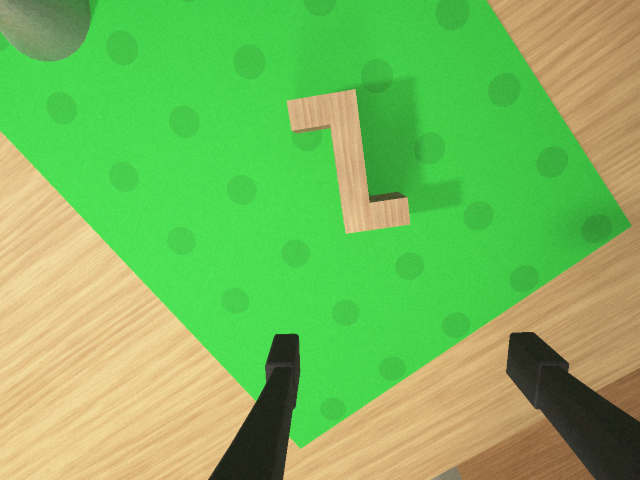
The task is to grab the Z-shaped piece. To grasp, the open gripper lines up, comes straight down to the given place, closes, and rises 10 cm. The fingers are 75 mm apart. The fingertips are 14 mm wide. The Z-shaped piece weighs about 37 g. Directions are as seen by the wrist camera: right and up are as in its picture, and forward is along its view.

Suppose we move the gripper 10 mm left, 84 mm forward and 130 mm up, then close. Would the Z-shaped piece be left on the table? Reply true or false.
true

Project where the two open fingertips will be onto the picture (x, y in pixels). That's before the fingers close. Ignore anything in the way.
(289, 89) and (418, 86)

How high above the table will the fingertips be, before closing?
12 mm
